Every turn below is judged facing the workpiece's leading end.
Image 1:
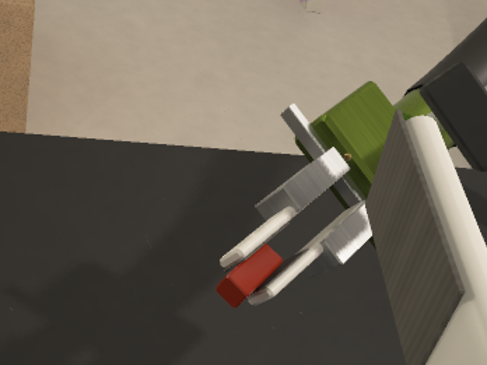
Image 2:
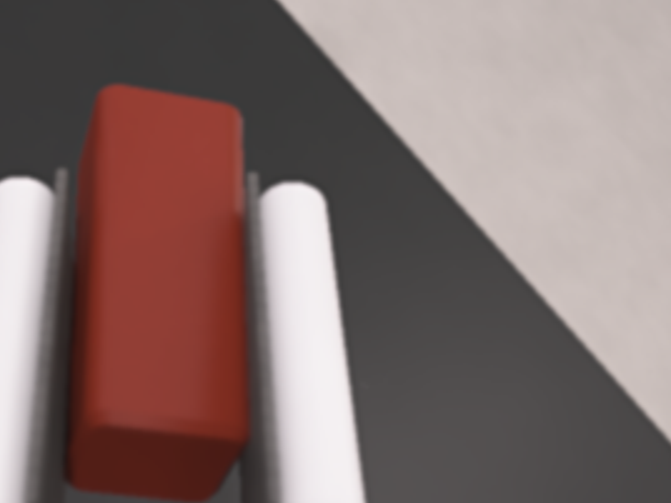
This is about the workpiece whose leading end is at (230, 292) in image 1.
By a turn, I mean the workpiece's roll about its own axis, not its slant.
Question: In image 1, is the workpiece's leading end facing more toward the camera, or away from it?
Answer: toward
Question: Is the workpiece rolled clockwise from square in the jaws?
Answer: no
